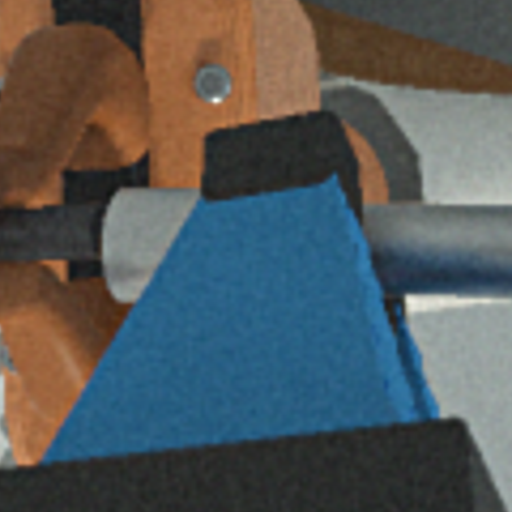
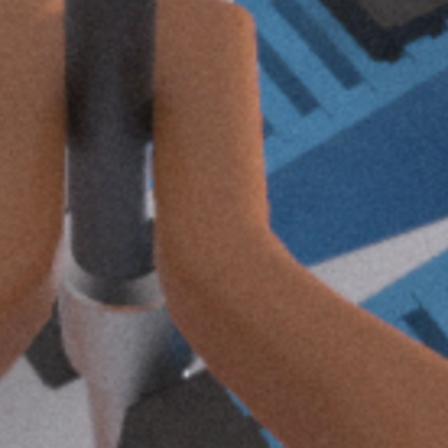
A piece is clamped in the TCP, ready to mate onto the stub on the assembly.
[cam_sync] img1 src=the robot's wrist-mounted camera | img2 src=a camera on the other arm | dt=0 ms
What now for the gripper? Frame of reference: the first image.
Tilt the piece's rear end 3° toward the top of the picture and 5° nearer to the camera, pivoting on its leading end. Shift the piece 0.0013 m toward the top of the picture and 0.0014 m further from the camera. Then push it straight on.
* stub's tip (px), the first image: (104, 231)
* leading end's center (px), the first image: (124, 245)
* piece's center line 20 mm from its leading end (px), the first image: (348, 248)
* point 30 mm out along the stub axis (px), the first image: (435, 218)
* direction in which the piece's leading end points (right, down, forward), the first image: [-0.96, -0.01, 0.28]
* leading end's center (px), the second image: (127, 245)
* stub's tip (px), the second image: (108, 244)
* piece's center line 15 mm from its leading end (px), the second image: (135, 361)
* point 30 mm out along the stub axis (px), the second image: (107, 433)
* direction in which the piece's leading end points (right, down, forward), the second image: [-0.06, -0.62, -0.78]
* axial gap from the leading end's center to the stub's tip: 0.0027 m
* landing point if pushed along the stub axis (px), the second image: (127, 225)
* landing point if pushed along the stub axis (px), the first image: (97, 245)

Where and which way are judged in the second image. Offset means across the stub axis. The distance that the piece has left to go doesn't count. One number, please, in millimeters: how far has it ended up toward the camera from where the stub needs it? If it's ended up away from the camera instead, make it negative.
-1.4 mm

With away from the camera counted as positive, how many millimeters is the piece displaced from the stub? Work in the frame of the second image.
1.4 mm
